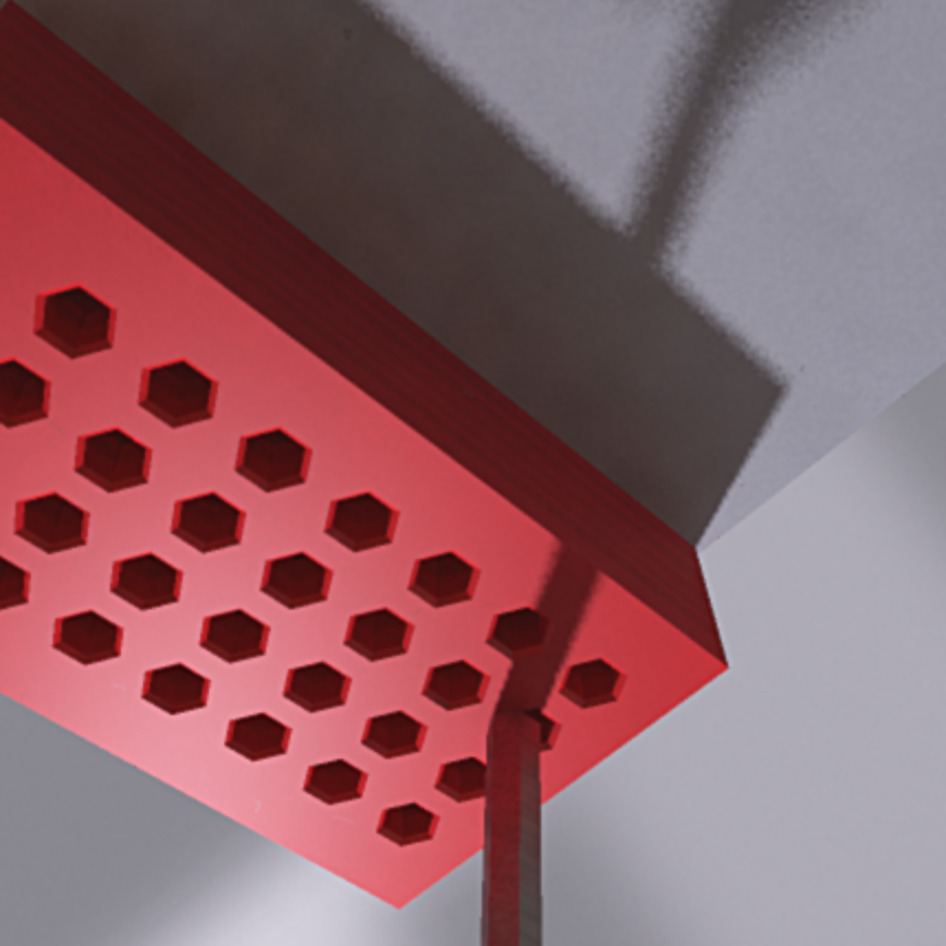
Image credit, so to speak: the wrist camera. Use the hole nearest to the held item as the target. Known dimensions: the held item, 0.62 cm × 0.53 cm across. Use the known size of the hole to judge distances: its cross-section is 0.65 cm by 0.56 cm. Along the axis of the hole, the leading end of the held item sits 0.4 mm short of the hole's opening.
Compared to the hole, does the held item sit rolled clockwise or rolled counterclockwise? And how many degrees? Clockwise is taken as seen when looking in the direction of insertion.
0°
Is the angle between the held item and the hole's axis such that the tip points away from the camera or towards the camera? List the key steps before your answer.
If it were straight, the held item would be seen about 46° from end-on
It's seen about 49° from end-on
Its tail end leans 49 - 46 = 3° away from the camera, so its tip points towards the camera
=> towards
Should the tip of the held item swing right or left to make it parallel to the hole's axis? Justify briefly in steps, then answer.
Tip at [513, 725]
20 mm back along its center line: [511, 879]
If it were straight, that would be at [525, 872]
The difference has a component of 14.8 px left
At about 10.02 px/mm, that's 14.8 / 10.02 = 1.5 mm
Its tail end leans asin(1.5 / 20) = 4° that way, so its tip points right
=> left
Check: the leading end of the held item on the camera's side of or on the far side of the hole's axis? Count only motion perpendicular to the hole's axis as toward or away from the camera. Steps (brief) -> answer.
Tip at [513, 725], hole at [528, 732]
Gap along the axis ≈ 0.4 mm
Pushed straight in, it lands at [513, 723]
Its miss has a component of 10.8 px towards the camera
Scale that way ≈ 6.31 px/mm
Offset = 10.8 / 6.31 = 1.7 mm
=> camera's side
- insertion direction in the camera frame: [-0.07, -0.57, 0.82]
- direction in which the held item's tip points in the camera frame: [0.00, -0.61, 0.79]
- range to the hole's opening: 15.7 cm
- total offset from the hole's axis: 2.3 mm
